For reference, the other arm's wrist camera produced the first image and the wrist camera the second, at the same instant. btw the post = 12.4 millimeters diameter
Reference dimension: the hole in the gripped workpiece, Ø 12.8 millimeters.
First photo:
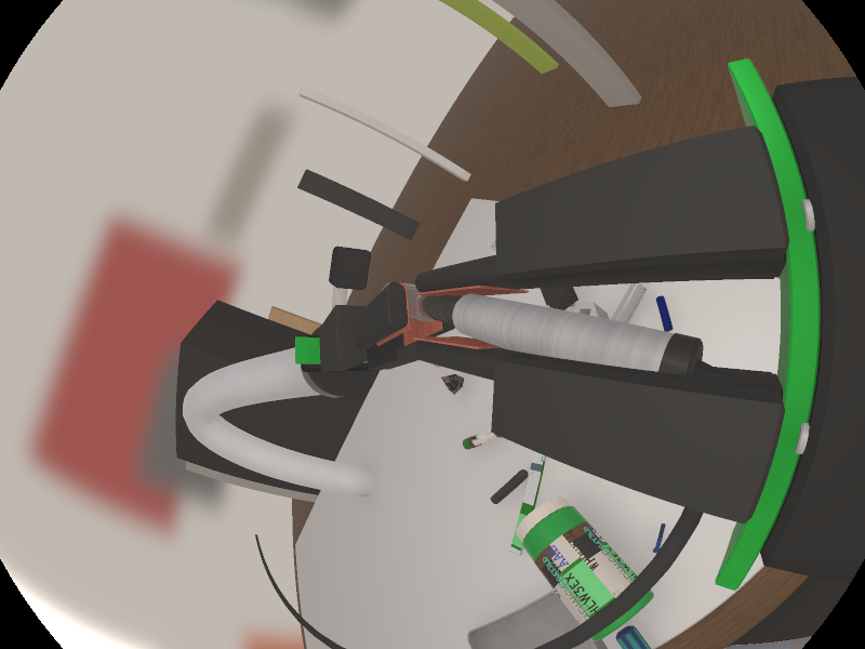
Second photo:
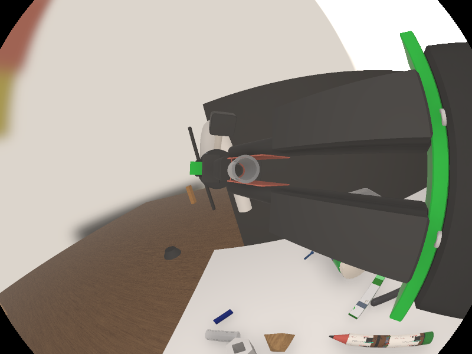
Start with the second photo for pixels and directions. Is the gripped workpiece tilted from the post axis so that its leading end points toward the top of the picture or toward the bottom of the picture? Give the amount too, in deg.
Down, 1°
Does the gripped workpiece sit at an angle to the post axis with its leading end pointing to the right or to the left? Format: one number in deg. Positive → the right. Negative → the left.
-1
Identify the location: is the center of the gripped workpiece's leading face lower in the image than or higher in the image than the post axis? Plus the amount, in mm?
0.0 mm
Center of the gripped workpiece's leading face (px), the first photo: [431, 304]
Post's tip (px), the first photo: [431, 304]
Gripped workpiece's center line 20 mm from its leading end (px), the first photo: [411, 300]
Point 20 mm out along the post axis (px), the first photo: [412, 299]
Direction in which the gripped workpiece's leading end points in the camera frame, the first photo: [0.51, 0.16, -0.84]
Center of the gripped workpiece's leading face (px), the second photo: [237, 170]
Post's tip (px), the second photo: [237, 170]
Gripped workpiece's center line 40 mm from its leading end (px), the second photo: [244, 169]
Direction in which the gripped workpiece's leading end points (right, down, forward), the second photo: [-0.11, -0.02, 0.99]
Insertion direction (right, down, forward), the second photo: [-0.09, -0.04, 1.00]
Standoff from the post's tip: 0.4 mm
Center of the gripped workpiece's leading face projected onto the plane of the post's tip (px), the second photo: [237, 170]
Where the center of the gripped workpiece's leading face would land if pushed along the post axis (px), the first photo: [431, 304]
